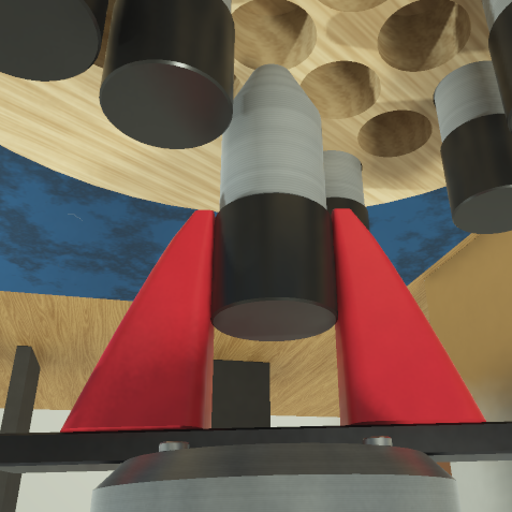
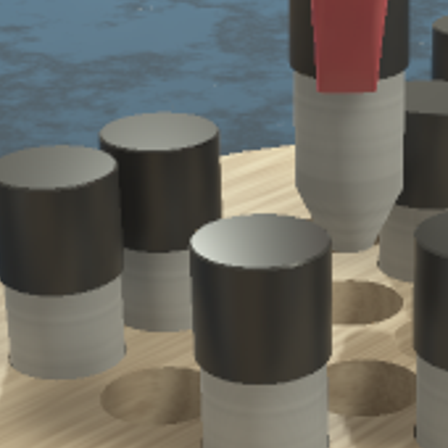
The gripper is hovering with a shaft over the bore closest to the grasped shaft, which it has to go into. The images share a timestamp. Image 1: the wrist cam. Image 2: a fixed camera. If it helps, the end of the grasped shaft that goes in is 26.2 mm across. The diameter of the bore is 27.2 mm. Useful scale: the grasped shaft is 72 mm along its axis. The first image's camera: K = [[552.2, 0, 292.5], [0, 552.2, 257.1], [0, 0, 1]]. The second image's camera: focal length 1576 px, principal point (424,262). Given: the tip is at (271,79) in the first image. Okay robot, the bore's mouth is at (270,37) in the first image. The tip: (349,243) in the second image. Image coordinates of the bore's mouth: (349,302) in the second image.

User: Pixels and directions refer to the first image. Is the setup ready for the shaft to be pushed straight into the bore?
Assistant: Yes. It's lined up and straight, so guide it straight in.

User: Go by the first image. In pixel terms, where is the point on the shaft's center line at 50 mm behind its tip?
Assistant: (273,237)

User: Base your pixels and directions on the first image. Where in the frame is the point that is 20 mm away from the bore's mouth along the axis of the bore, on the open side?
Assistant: (271,90)

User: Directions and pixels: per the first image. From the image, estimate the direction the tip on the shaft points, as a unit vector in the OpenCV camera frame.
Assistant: [-0.03, -0.90, 0.44]

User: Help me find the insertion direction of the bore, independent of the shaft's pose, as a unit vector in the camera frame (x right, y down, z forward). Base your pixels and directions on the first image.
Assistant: [-0.03, -0.90, 0.44]

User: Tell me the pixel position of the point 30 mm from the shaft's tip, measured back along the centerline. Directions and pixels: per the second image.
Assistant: (349,128)

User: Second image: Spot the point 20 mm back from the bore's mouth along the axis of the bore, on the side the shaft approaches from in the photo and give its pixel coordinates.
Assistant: (349,228)

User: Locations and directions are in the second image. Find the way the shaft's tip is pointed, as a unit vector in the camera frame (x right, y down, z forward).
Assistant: [-0.02, 0.91, 0.40]

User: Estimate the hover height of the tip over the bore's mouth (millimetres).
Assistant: 16.1 mm

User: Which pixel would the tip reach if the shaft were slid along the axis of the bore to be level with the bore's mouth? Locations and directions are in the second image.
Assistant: (349,302)

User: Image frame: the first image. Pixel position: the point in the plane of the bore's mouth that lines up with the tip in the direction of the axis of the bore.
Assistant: (271,37)
